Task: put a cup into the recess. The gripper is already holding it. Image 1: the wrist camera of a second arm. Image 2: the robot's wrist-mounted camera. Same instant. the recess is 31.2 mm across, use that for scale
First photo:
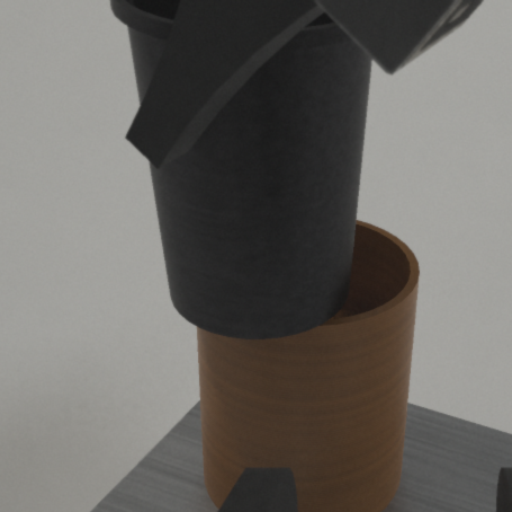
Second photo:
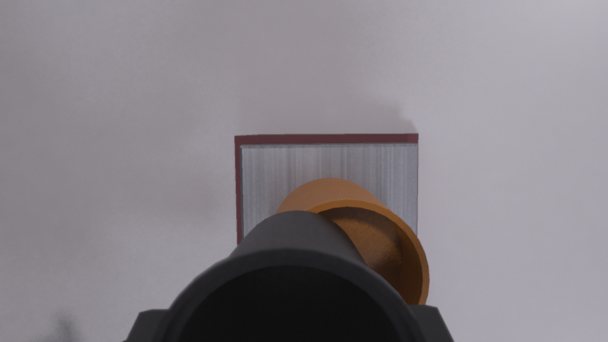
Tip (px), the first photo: (260, 286)
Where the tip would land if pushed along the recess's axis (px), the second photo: (297, 271)
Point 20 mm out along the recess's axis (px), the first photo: (310, 141)
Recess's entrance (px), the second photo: (347, 282)
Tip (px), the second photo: (297, 272)
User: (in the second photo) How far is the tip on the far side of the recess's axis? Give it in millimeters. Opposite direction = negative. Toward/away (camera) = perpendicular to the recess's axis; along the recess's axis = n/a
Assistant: -5
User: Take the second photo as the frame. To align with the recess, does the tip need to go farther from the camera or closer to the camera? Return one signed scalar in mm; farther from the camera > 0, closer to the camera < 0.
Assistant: +5
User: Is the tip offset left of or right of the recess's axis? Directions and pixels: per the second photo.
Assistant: Left
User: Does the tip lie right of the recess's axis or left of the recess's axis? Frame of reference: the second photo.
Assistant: Left
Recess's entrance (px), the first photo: (308, 263)
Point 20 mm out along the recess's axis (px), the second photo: (362, 322)
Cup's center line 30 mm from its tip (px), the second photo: (292, 339)
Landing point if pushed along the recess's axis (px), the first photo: (261, 290)
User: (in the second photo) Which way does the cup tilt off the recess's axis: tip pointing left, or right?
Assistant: Right
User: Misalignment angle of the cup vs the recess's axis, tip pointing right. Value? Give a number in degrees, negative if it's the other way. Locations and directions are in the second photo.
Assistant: +2
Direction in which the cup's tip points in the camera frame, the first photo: [-0.07, 0.84, 0.54]
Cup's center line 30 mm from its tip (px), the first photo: (255, 88)
